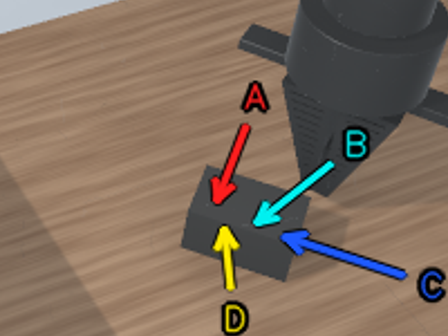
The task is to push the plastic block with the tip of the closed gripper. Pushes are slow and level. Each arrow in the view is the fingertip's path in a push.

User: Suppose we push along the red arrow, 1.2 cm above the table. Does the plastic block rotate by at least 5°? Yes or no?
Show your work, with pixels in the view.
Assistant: The push goes from [245, 127] to [217, 200].
In the view, it goes mostly down.
The center of mass is at [245, 222].
The push's line passes left of the center of mass.
Pushing down, left of the center of mass, turns it counterclockwise.
Answer: Yes
